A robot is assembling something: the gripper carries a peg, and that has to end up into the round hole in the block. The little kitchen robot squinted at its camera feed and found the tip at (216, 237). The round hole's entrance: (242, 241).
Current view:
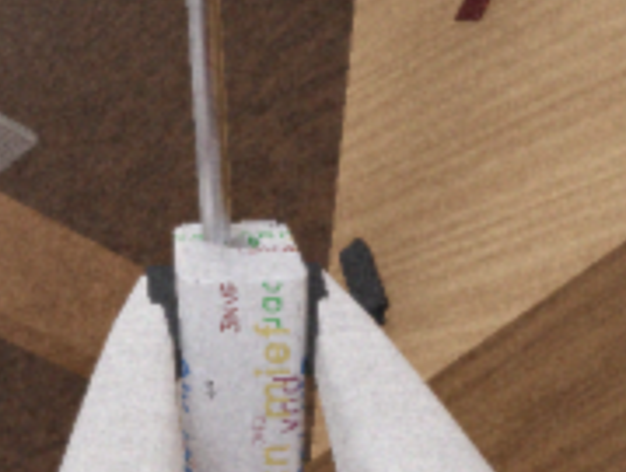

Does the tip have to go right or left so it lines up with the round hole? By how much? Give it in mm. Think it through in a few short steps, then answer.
Tip at (216, 237), round hole at (242, 241)
Gap along the axis ≈ 4.0 mm
Pushed straight in, it lands at (217, 257)
Its miss has a component of 25.8 px left
Scale that way ≈ 5.35 px/mm
Offset = 25.8 / 5.35 = 4.8 mm
Answer: right, 4.8 mm

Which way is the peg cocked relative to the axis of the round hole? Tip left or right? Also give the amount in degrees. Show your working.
Tip at (216, 237)
30 mm back along its center line: (208, 81)
If it were straight, that would be at (214, 76)
The difference has a component of 6.3 px left
At about 5.81 px/mm, that's 6.3 / 5.81 = 1.1 mm
Its back end leans asin(1.1 / 30) = 2° that way, so its tip points right
Answer: right, 2 degrees

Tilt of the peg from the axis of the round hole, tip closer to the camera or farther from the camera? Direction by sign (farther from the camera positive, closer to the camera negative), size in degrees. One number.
6

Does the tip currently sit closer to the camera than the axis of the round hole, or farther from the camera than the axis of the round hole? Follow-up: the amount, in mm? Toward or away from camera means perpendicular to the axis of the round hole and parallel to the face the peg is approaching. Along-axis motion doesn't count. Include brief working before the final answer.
Tip at (216, 237), round hole at (242, 241)
Gap along the axis ≈ 4.0 mm
Pushed straight in, it lands at (217, 257)
Its miss has a component of 15.8 px closer to the camera
Scale that way ≈ 1.95 px/mm
Offset = 15.8 / 1.95 = 8.1 mm
Answer: closer, 8.1 mm
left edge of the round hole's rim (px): (224, 241)
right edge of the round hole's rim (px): (261, 241)
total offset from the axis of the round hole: 9.4 mm
